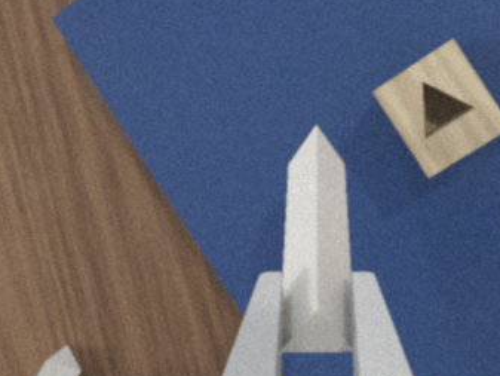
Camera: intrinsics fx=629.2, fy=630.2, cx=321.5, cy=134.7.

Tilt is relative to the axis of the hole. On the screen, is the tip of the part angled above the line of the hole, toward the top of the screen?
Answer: Yes
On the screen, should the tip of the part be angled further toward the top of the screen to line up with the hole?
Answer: No
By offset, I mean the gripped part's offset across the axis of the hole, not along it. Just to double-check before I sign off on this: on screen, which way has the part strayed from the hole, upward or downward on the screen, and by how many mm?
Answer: Downward, 7.0 mm
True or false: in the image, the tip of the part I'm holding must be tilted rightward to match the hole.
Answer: True
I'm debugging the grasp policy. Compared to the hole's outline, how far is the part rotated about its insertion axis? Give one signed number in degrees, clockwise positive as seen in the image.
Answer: 37°
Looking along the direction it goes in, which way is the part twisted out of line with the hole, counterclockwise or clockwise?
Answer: It's twisted 37° clockwise out of line.
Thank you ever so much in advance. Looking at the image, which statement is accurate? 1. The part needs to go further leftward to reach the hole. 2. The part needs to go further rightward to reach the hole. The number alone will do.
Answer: 2
